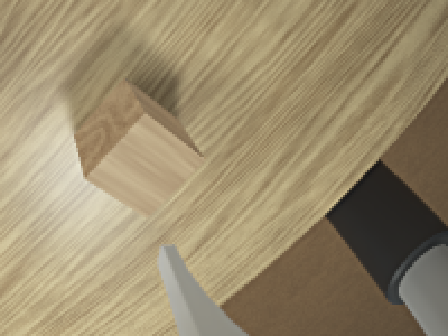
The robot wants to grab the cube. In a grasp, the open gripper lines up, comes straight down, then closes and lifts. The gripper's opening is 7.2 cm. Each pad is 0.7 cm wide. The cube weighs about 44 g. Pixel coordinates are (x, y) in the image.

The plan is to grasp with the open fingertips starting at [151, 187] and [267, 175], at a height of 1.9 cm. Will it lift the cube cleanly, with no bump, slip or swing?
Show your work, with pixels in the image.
Way in: a finger hits the cube at [157, 207].
Answer: No.
